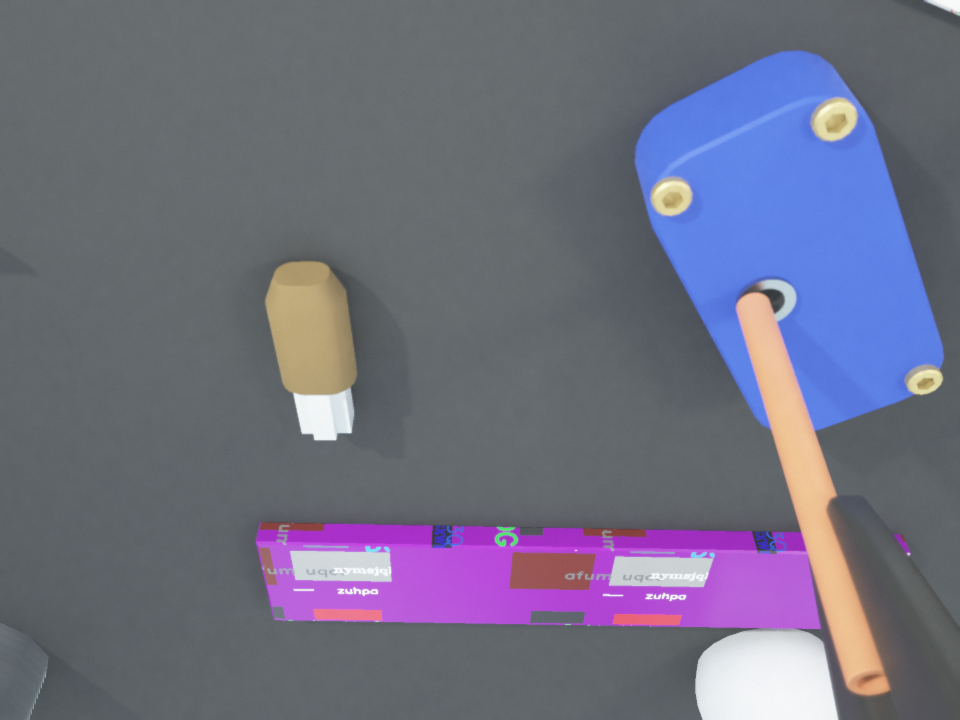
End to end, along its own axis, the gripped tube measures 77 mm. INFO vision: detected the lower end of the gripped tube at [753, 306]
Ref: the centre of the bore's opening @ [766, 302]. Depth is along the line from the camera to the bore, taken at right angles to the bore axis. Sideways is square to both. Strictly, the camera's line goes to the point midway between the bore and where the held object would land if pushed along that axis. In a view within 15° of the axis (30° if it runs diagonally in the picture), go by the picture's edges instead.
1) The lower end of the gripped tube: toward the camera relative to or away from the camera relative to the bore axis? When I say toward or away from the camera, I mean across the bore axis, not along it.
toward
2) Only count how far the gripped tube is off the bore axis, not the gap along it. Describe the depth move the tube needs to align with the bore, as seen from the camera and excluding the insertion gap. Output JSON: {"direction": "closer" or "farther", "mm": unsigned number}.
{"direction": "farther", "mm": 2}
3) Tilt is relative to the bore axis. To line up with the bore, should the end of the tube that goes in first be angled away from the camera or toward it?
toward
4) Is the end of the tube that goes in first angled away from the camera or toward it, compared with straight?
away
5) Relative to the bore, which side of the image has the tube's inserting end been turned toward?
Right
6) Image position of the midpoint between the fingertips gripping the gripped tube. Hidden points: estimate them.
[833, 523]
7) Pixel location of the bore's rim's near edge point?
[761, 290]
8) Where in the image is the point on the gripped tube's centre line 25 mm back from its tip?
[781, 395]
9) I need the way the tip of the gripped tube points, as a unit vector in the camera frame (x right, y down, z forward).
[0.04, -0.65, 0.76]
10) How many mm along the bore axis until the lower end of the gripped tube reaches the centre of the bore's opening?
1 mm
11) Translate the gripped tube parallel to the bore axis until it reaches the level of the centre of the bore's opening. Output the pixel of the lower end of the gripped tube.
[751, 301]
